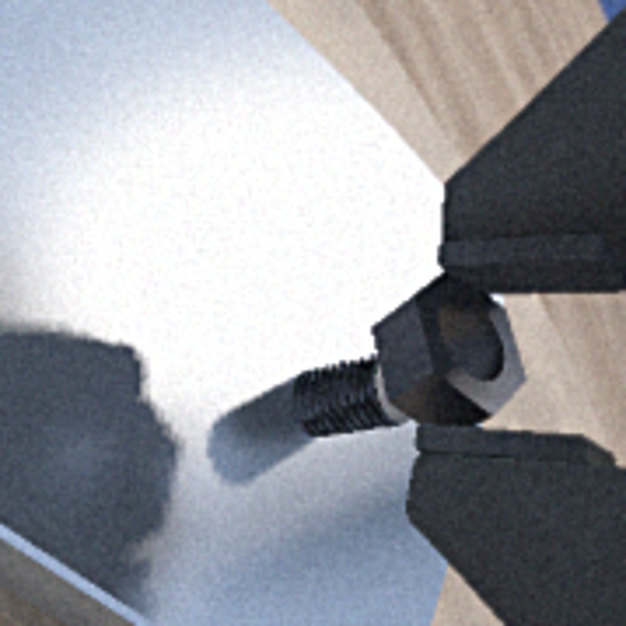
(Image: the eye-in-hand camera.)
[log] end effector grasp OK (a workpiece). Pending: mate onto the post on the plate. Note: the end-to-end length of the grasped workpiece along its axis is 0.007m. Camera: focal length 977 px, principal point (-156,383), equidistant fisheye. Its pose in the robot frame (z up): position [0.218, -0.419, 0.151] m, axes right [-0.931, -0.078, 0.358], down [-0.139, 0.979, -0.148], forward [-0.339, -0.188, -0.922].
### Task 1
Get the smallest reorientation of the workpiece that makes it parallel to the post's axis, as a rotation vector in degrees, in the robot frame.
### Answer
[-14, -11, 0]

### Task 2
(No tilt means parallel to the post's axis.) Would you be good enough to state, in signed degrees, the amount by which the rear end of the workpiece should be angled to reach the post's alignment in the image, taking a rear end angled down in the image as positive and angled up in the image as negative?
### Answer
+16°

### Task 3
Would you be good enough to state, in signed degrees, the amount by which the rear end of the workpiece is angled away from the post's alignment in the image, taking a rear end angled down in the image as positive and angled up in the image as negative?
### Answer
-16°

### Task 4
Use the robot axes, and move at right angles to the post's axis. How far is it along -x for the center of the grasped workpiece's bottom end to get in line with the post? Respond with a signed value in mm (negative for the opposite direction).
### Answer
+5.2

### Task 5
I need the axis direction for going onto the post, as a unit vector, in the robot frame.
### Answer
[0.00, 0.00, -1.00]

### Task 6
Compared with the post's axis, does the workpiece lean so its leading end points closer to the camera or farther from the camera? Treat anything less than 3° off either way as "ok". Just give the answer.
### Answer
farther

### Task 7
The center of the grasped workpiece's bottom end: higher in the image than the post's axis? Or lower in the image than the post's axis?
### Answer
higher

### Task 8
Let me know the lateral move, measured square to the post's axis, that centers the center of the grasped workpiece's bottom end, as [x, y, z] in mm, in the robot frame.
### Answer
[-5.2, -0.2, 0.0]

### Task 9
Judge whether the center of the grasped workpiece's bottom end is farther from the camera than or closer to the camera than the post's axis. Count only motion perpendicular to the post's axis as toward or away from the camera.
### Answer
closer

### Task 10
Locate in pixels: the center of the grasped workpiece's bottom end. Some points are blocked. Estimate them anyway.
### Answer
(425,370)

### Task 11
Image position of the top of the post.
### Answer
(397,387)

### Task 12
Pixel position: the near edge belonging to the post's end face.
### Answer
(376,391)

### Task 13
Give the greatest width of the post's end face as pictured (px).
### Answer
75

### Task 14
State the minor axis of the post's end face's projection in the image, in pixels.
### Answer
42

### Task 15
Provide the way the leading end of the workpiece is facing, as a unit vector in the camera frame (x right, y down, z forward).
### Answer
[-0.19, 0.40, 0.90]

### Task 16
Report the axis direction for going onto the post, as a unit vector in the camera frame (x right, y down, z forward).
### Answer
[-0.36, 0.15, 0.92]

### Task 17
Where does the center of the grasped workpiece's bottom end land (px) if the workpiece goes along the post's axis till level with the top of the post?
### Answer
(366,382)
